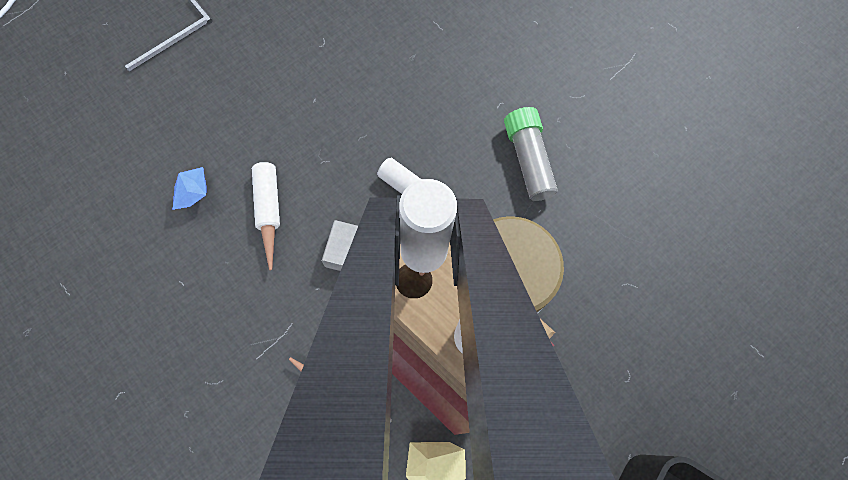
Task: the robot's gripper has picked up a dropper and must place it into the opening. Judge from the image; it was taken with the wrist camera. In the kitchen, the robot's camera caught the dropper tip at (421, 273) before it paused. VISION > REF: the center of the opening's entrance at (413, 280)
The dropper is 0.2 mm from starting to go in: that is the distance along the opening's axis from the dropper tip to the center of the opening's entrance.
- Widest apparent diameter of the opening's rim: 37 px
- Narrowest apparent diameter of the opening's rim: 36 px
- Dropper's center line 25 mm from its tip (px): (423, 251)
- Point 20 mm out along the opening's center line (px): (414, 264)
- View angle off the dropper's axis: 15°
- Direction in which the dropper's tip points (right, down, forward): [-0.03, 0.31, 0.95]
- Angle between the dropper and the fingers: 50°
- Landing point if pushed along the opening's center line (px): (421, 273)
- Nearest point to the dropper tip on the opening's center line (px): (413, 280)
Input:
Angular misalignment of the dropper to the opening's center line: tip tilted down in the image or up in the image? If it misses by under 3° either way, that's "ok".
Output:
ok
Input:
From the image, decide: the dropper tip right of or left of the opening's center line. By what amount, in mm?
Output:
Right, 3 mm
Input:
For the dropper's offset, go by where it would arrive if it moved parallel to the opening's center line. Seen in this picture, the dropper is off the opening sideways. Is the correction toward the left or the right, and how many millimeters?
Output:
Toward the left, 3 mm
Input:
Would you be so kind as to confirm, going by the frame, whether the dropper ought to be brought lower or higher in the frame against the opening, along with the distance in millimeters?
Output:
Lower, 2 mm
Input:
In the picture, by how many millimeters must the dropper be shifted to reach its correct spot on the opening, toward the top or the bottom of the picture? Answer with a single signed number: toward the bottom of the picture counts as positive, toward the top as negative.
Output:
+2 mm
